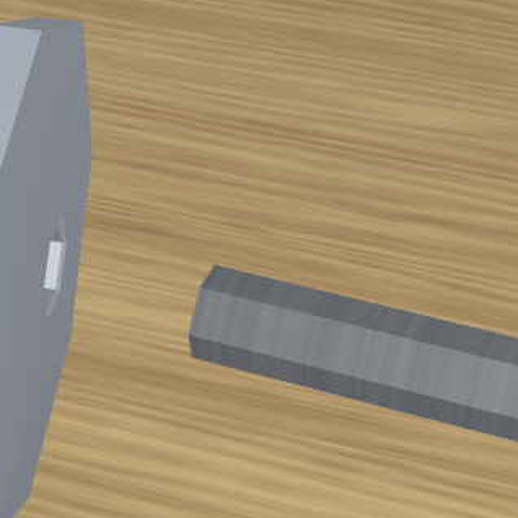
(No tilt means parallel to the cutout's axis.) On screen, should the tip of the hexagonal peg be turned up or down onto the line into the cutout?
down
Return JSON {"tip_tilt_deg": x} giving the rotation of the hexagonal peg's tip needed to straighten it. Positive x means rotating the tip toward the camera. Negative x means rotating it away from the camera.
{"tip_tilt_deg": 6}
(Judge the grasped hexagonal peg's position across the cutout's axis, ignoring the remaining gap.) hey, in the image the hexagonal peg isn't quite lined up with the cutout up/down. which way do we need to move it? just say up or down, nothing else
up
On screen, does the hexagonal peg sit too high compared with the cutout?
No
